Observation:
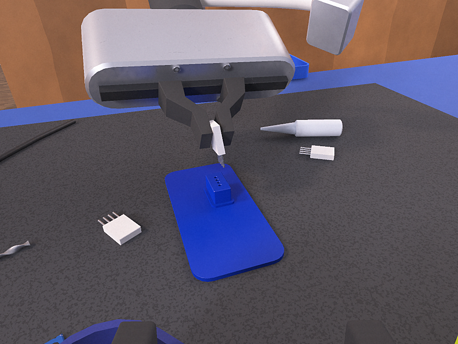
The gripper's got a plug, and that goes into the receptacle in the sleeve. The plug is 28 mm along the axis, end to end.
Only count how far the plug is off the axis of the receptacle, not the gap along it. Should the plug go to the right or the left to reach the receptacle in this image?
The left

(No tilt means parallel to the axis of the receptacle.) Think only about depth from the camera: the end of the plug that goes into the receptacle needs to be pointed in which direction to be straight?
Away from the camera

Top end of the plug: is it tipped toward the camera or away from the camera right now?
away

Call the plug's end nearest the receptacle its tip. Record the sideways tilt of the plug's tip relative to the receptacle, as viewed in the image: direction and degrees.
Right, 9°

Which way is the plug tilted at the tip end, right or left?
Right
